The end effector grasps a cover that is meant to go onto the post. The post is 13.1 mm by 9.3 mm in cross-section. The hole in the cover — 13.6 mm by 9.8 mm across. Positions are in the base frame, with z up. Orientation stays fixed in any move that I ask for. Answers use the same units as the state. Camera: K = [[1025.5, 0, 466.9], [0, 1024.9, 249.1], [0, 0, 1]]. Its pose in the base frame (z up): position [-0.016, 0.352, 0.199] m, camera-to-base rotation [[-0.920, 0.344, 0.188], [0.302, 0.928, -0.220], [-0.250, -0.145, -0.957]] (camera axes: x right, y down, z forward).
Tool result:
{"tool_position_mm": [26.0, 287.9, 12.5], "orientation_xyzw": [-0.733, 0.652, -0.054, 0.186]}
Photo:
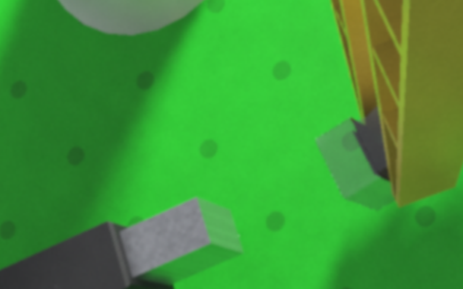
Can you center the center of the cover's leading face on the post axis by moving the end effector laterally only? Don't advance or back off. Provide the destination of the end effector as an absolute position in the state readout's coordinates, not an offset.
[25.9, 289.7, 20.6]
